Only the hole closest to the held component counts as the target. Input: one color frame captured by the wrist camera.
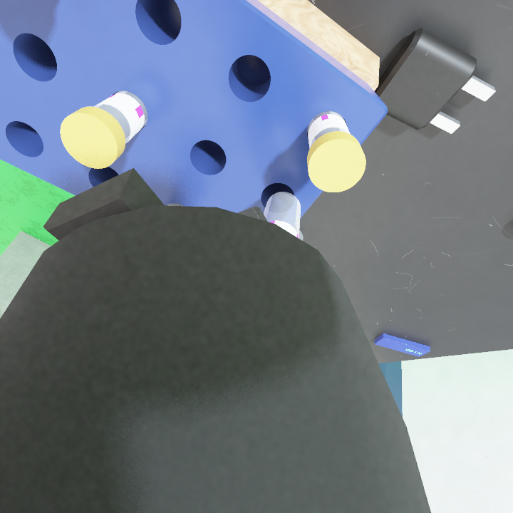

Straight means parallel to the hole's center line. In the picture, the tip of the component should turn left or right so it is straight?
left
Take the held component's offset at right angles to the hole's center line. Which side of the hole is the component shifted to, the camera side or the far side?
The camera side, 1 mm.
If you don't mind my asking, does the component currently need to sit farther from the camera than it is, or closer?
farther
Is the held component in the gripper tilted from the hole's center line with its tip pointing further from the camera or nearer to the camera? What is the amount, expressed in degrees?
Further, 7.6 degrees
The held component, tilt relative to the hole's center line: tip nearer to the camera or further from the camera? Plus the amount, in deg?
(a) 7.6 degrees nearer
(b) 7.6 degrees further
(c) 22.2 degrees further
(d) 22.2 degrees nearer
b
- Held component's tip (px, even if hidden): [283, 207]
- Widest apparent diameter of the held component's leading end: 31 px
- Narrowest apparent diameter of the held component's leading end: 29 px
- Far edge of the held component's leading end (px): [282, 221]
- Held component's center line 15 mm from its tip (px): [280, 221]
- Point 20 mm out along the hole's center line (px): [276, 220]
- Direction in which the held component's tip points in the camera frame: [0.14, -0.52, 0.84]
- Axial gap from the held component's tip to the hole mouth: 10 mm
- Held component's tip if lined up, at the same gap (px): [277, 209]
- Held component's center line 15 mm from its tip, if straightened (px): [283, 225]
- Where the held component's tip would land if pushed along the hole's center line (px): [283, 196]
